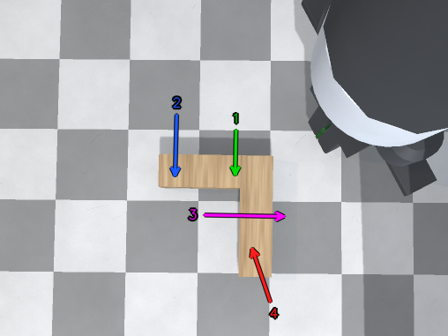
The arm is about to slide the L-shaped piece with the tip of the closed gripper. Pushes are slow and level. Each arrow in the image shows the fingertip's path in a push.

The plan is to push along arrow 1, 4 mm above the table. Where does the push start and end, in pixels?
From [236, 130] to [235, 174]

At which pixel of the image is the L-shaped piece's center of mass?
[233, 198]

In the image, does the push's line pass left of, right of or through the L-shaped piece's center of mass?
Through it

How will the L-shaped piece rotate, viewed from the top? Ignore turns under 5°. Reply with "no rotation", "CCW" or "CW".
no rotation
